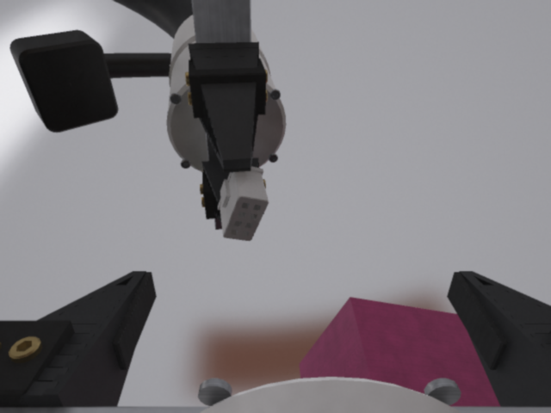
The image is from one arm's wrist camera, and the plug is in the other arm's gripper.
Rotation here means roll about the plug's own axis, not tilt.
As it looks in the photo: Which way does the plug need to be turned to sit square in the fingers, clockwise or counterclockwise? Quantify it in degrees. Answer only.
19° counterclockwise
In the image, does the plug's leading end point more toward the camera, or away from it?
toward
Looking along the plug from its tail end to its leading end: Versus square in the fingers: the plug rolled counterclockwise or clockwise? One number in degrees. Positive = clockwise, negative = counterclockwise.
-19
